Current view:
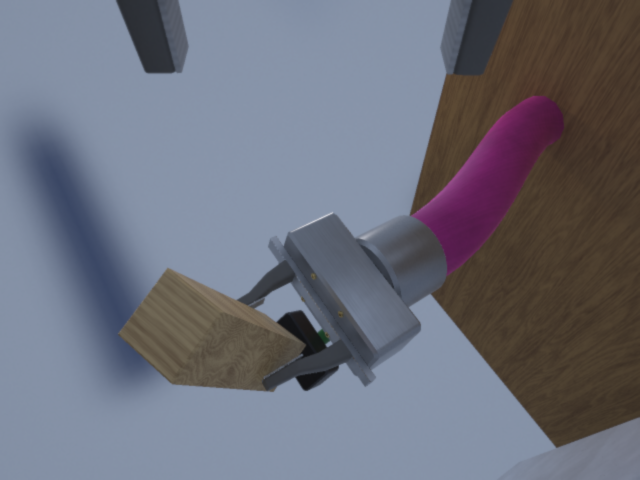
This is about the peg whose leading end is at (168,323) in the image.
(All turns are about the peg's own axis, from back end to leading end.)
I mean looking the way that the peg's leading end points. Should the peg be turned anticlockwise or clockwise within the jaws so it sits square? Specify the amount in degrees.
Anticlockwise, 19 deg
